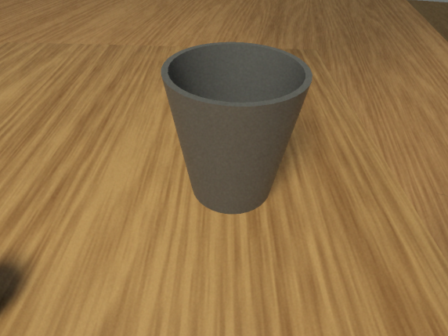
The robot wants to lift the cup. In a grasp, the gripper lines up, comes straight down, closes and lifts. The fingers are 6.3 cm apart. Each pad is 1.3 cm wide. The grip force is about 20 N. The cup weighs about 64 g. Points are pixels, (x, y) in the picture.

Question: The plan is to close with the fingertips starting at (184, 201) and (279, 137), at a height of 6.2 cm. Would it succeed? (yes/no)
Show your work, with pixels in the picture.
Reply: Way in: a finger hits the cup at (296, 96).
Answer: no
